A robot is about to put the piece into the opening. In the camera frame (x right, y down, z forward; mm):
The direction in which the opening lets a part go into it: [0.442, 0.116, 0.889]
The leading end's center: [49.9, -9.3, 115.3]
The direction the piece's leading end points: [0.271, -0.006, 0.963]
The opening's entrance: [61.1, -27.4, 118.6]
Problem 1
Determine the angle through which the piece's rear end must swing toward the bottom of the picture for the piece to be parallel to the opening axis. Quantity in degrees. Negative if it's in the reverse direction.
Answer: -7
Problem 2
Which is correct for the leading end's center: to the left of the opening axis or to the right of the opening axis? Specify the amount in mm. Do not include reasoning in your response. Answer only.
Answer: 10 mm left
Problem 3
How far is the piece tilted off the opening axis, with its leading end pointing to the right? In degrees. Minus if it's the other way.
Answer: -10
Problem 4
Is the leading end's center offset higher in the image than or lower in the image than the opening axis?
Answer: lower
